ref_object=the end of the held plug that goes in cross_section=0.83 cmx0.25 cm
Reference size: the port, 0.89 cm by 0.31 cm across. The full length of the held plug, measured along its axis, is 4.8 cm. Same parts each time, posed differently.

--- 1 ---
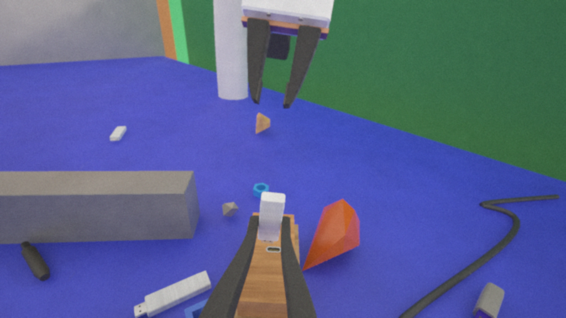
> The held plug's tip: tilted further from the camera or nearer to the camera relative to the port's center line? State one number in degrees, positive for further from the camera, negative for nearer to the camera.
13

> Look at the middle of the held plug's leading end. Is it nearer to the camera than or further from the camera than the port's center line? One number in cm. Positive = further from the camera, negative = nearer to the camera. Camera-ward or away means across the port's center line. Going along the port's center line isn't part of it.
-0.04

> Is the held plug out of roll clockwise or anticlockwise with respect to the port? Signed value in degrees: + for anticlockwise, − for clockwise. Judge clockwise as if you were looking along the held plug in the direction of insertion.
0

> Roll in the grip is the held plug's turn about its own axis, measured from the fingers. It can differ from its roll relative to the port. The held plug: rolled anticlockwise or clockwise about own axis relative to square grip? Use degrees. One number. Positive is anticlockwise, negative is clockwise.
-1
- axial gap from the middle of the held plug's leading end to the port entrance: 0.77 cm

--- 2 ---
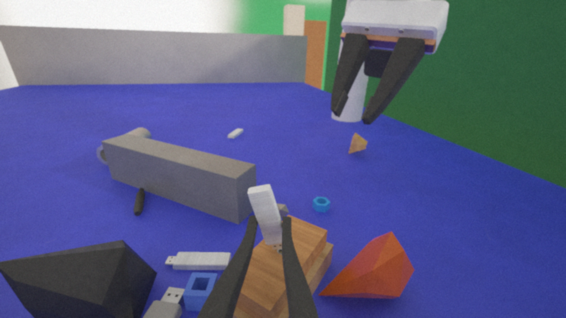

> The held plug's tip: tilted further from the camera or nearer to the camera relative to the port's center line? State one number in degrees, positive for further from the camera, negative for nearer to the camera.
5

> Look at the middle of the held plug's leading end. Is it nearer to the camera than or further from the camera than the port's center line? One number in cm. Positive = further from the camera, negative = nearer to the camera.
0.21

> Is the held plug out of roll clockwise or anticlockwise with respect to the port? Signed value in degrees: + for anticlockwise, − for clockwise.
31

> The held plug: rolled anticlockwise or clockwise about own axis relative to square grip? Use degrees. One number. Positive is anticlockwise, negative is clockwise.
1
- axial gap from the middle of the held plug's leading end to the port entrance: 0.21 cm

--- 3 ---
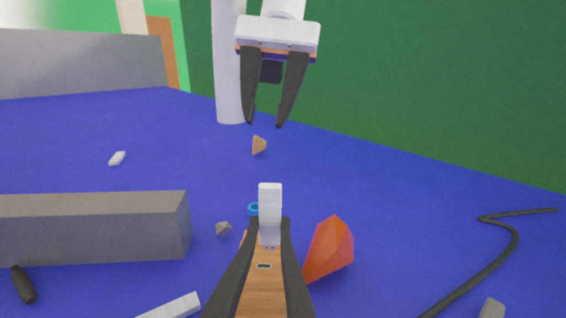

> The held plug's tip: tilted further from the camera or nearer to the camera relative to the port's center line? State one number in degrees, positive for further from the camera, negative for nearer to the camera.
0

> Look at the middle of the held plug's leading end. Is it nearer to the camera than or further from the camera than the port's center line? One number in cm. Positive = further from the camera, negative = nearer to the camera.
-0.21

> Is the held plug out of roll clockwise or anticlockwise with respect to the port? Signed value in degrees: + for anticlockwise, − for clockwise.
1

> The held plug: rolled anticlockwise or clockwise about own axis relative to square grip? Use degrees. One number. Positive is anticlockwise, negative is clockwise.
1
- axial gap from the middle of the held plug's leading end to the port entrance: 1.61 cm

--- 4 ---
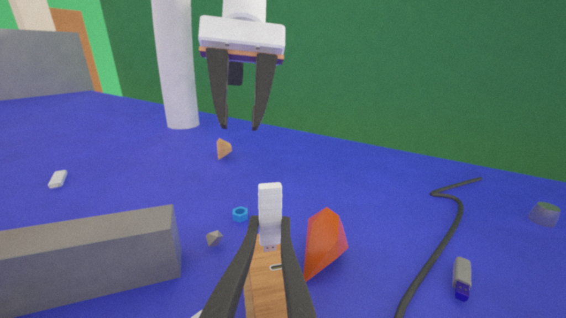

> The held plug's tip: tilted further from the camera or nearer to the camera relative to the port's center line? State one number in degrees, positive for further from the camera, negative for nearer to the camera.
0

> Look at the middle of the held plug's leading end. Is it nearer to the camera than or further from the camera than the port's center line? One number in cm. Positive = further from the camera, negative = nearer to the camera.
-0.41

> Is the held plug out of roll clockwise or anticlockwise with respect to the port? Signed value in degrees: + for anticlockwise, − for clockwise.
-2

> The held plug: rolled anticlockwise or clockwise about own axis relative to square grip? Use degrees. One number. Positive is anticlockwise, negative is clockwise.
12
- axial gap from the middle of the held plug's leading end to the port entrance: 1.93 cm

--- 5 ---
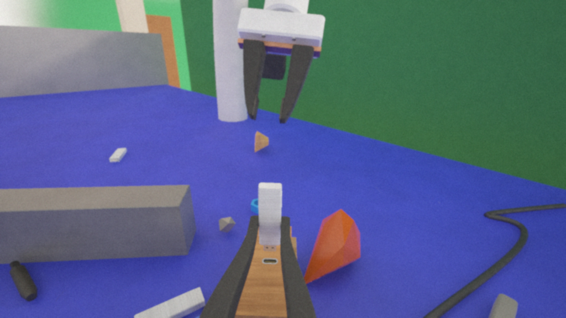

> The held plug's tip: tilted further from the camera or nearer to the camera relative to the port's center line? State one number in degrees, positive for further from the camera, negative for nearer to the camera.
0

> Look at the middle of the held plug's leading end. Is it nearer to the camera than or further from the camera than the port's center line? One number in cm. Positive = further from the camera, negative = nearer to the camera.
0.00

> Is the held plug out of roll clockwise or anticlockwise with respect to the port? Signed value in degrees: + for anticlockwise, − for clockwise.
0

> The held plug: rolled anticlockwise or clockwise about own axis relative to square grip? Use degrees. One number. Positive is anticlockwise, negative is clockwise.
0
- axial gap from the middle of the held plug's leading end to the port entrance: 0.95 cm

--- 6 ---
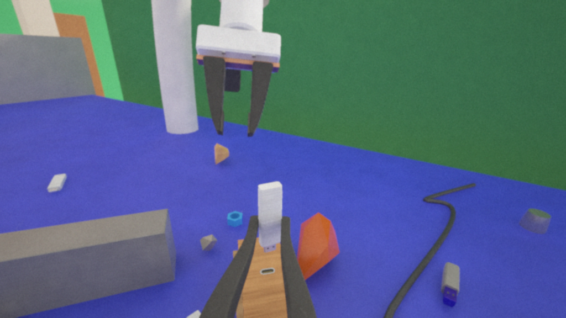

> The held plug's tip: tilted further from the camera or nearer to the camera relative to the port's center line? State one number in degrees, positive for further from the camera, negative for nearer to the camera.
1

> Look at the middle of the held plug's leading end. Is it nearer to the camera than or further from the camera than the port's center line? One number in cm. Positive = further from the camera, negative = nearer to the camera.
-0.65

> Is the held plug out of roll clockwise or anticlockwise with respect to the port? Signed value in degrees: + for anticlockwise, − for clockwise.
11

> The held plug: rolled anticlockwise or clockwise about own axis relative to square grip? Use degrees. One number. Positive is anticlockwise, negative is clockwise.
25
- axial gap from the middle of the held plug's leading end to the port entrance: 2.55 cm
